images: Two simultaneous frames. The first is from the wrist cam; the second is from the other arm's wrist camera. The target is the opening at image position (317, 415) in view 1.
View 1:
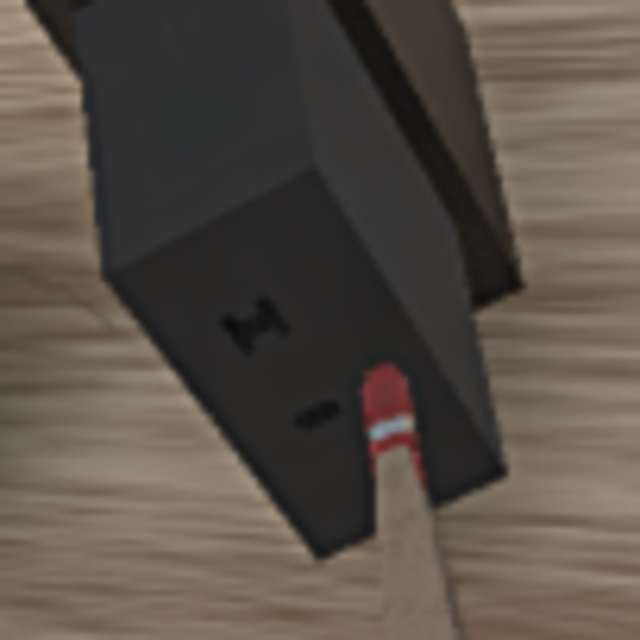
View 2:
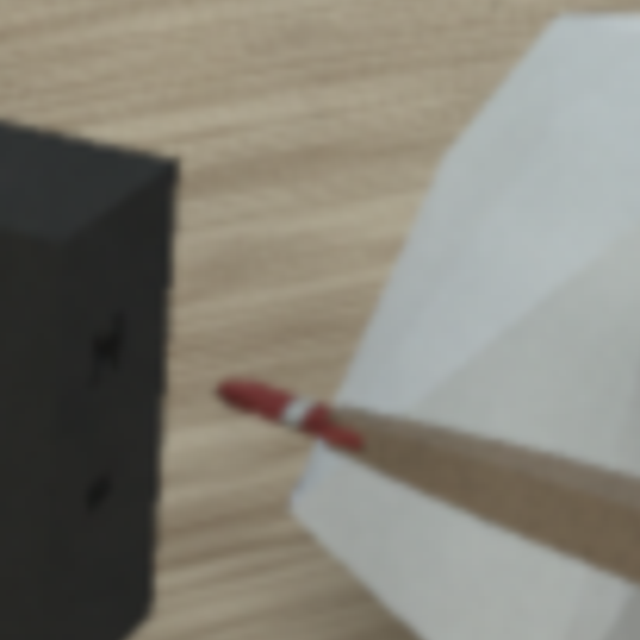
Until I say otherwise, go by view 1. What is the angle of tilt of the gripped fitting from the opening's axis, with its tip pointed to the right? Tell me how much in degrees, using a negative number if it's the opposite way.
0.6

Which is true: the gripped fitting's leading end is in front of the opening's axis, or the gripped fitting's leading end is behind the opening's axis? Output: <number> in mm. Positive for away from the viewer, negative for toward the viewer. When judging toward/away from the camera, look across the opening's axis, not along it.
-8

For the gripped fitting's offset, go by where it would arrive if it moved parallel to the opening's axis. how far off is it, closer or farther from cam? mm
closer, 8 mm

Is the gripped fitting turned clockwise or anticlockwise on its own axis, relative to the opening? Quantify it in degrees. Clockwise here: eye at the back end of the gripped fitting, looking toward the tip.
Can't tell exactly from this view: probably between 25.0° clockwise and 8.0° anticlockwise. A closer look or another angle would help.

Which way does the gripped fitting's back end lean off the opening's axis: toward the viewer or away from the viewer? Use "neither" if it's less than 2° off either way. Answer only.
Away

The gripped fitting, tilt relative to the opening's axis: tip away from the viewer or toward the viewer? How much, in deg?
4.0° toward
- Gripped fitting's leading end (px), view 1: [381, 371]
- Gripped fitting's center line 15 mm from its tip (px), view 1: [407, 525]
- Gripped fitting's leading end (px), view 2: [221, 387]
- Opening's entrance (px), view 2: [99, 491]
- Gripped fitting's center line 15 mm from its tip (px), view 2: [415, 453]
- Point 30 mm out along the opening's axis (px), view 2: [504, 605]
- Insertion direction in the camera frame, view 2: [-0.87, -0.21, 0.44]
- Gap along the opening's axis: 5 mm
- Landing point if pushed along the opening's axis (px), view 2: [152, 369]
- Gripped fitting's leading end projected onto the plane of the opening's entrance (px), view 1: [372, 321]
